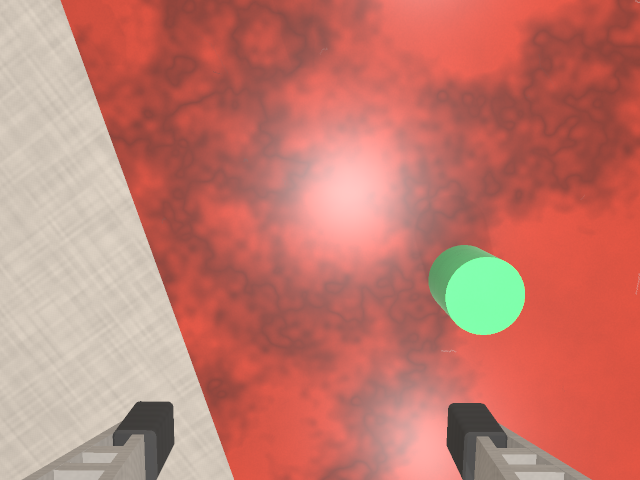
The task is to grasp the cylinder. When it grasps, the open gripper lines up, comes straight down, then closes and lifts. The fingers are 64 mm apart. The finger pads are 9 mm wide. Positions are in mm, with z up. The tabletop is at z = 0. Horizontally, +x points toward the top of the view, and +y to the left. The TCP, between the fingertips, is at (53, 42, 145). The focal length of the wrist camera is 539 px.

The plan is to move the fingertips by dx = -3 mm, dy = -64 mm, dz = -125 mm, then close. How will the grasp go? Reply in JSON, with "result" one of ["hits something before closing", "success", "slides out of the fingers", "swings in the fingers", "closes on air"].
{"result": "success"}

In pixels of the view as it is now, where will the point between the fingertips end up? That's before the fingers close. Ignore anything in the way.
(449, 302)

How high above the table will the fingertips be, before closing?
19 mm
